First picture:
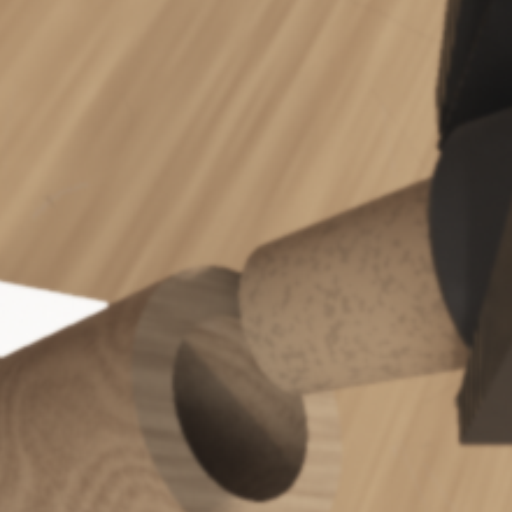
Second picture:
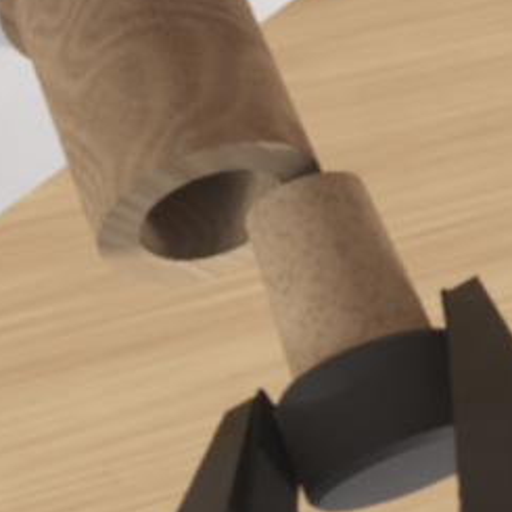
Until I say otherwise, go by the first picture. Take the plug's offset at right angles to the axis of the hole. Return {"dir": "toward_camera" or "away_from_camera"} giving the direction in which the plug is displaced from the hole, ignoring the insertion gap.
{"dir": "away_from_camera"}
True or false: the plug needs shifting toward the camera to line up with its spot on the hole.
True
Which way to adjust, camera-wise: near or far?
Near.
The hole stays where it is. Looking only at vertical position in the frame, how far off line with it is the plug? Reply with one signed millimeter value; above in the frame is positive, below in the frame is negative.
+6.2 mm
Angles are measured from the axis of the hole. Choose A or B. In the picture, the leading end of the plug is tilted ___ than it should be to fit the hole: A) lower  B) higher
B
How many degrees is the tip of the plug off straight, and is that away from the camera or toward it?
4°, toward the camera
